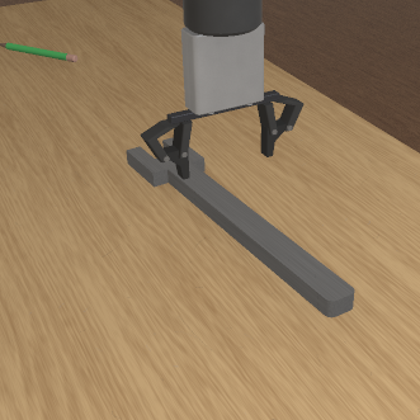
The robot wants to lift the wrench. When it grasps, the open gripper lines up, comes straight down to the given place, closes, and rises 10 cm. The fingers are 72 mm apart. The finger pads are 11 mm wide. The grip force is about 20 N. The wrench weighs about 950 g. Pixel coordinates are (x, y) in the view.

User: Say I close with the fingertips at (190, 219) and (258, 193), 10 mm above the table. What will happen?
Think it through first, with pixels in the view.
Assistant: Way in: clear.
The fingers overlap it by 5 mm from their tips.
Width at the pads: 24 mm
Once gripped, the pads press on it about 5° from head-on.
Weight: about 950 g
Center of mass: (223, 207), 3 mm horizontally from the middle of where it's gripped
The pads can hold that.
Answer: It's held firmly, and lifts cleanly.
